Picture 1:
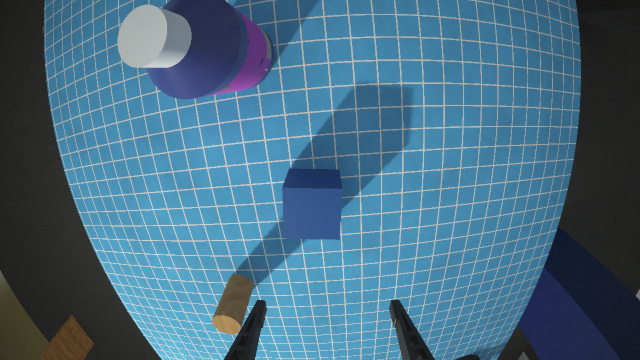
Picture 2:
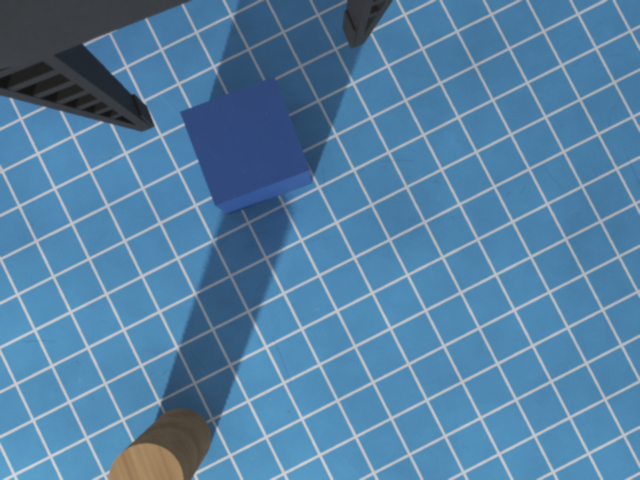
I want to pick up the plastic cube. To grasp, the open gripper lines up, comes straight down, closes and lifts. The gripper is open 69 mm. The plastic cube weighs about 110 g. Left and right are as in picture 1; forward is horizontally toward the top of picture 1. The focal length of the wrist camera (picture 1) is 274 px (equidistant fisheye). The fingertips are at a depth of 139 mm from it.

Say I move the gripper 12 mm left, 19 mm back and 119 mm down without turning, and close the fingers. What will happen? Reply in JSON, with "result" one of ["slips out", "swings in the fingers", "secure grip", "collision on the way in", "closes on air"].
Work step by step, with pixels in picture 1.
Open fingertips: (277, 226) and (349, 227)
Their height above the table: 30 mm
Way in: clear.
The fingers overlap it by 19 mm from their tips.
Width at the pads: 49 mm
Once gripped, the pads press on it head-on.
Weight: about 110 g
Center of mass: (313, 202), 24 mm horizontally from the middle of where it's gripped
The pads can hold that.
Answer: {"result": "secure grip"}
